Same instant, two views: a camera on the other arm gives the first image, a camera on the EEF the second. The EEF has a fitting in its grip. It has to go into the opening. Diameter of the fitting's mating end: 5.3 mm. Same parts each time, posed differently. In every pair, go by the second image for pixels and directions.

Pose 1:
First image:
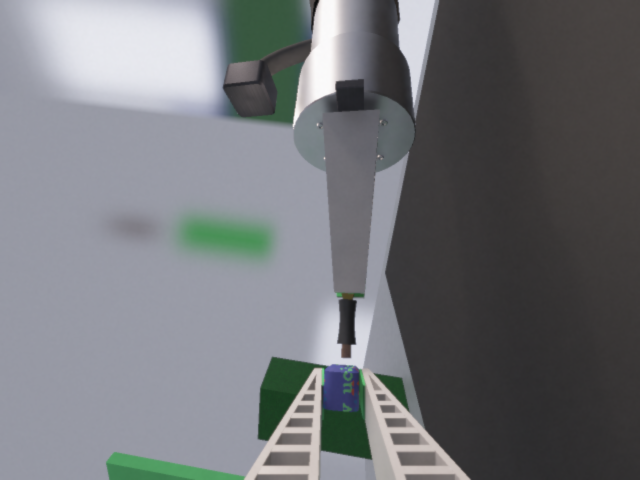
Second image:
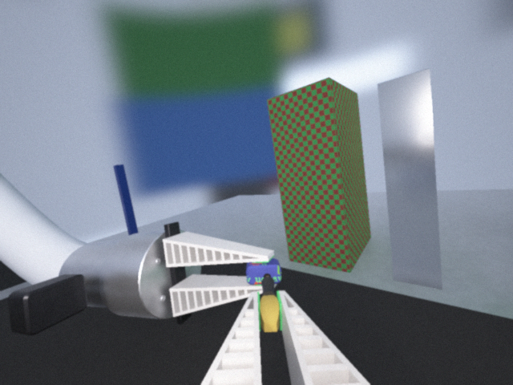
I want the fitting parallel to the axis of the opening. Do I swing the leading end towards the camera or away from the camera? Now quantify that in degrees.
0°

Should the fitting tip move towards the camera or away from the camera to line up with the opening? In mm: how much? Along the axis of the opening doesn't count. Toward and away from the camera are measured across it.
Towards, 0.1 mm

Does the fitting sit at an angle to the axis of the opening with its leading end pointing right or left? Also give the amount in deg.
Right, 2°
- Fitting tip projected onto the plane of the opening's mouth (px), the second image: [267, 277]
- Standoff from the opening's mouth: 3.5 mm

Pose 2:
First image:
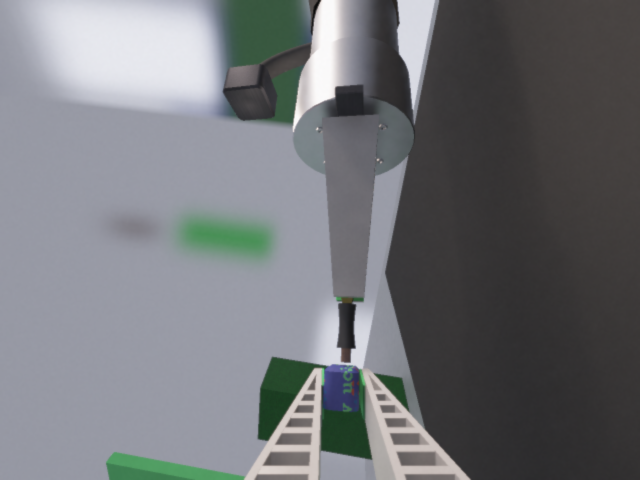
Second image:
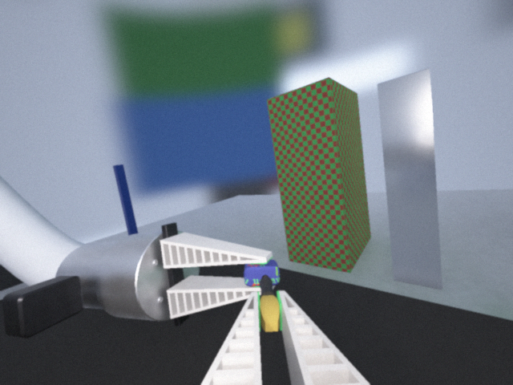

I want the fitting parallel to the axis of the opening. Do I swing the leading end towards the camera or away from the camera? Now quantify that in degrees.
0°

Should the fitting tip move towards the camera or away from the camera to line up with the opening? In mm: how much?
0.0 mm

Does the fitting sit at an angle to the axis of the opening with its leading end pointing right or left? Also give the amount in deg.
0°
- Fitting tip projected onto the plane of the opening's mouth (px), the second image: [265, 278]
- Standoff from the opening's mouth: 1.5 mm

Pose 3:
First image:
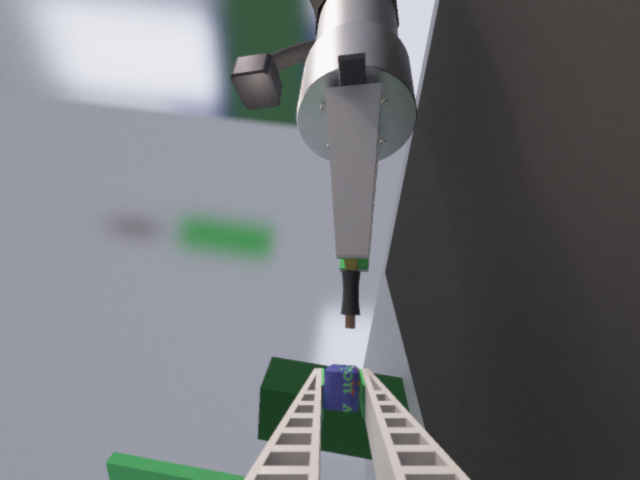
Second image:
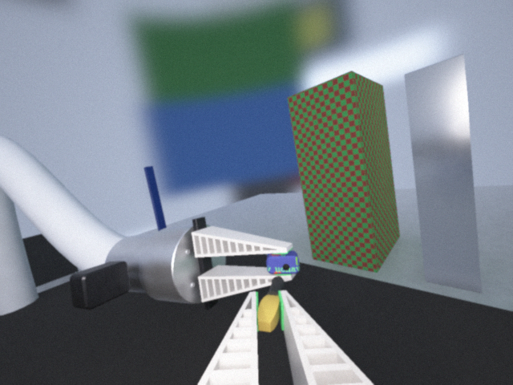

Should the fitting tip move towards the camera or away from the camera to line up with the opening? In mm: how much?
Towards, 1.9 mm

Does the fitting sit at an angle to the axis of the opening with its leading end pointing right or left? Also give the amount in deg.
Right, 9°
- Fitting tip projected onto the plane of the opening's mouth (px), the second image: [278, 269]
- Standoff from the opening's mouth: 17.5 mm

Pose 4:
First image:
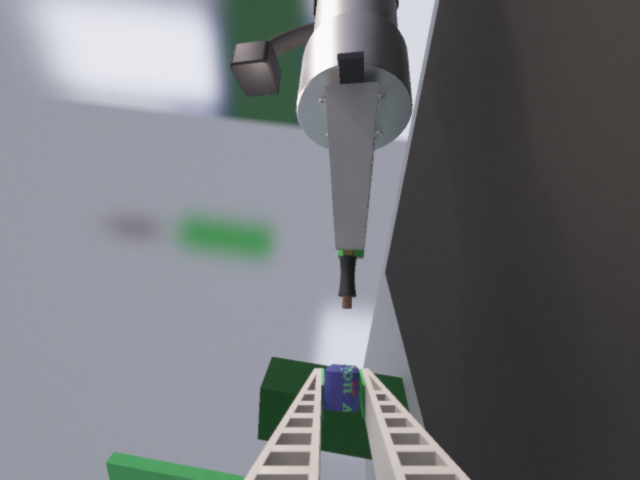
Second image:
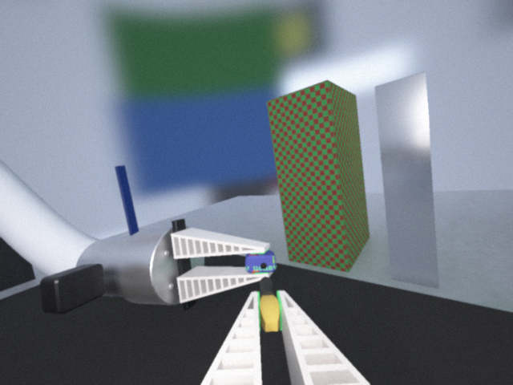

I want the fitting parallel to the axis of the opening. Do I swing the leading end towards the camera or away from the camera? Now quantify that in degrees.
0°

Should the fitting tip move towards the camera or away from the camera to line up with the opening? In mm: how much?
Away, 0.1 mm

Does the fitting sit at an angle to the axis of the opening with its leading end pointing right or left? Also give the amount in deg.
0°
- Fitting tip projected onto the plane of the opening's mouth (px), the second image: [263, 265]
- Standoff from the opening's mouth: 27.8 mm

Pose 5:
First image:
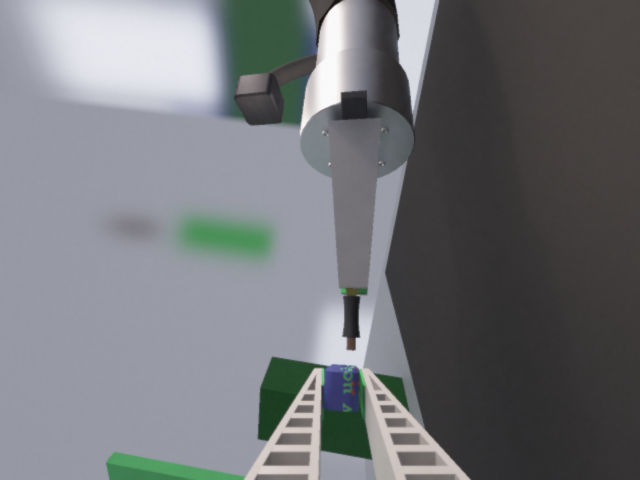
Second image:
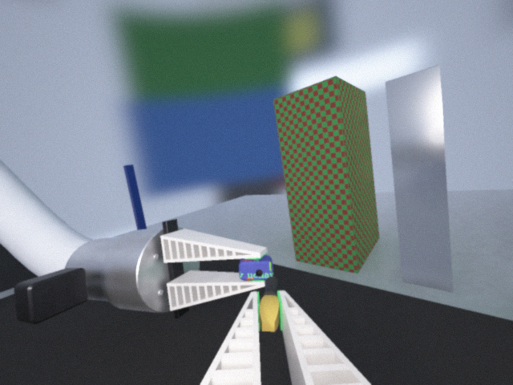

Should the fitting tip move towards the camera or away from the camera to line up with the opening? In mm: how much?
Towards, 2.4 mm

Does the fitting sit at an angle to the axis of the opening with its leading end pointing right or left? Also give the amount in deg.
Right, 5°
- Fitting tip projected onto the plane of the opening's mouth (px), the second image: [271, 275]
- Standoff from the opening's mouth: 7.2 mm
